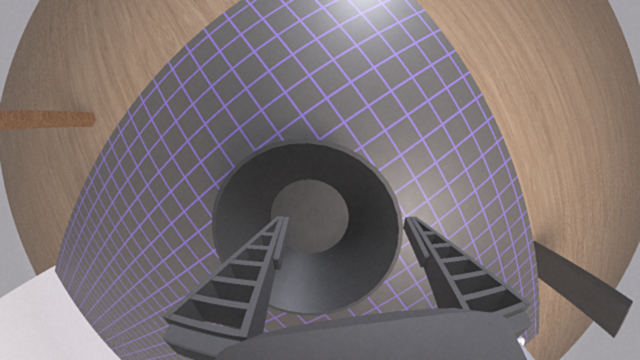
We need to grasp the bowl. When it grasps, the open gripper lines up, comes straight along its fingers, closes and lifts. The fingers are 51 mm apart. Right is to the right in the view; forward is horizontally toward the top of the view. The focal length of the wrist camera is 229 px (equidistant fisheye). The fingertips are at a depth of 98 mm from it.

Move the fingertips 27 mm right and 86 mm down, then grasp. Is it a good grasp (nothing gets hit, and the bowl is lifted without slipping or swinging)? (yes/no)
no

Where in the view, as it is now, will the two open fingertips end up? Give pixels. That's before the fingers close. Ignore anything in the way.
(340, 185) and (401, 186)

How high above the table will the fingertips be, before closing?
39 mm
